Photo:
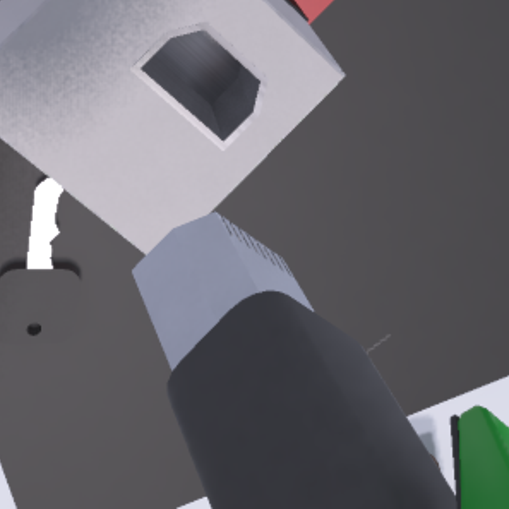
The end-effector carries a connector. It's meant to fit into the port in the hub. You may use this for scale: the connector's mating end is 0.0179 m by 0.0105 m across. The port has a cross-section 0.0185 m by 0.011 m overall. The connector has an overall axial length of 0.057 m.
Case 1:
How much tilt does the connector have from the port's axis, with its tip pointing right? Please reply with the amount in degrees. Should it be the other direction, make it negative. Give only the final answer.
-8

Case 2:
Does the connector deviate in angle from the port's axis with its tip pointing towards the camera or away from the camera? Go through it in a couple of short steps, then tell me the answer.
Tip at [216, 267]
30 mm back along its center line: [324, 479]
If it were straight, that would be at [261, 442]
The difference has a component of 68.0 px away from the camera
At about 9.49 px/mm, that's 68.0 / 9.49 = 7.2 mm
Its back end leans asin(7.2 / 30) = 14° that way, so its tip points towards the camera
=> Towards

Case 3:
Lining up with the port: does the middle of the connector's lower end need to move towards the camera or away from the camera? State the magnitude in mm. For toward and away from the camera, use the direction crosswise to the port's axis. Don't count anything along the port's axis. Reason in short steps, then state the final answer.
Tip at [216, 267], port at [207, 80]
Gap along the axis ≈ 48.0 mm
Pushed straight in, it lands at [176, 111]
Its miss has a component of 19.4 px away from the camera
Scale that way ≈ 5.95 px/mm
Offset = 19.4 / 5.95 = 3.3 mm
=> 3.3 mm towards
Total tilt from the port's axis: 16°
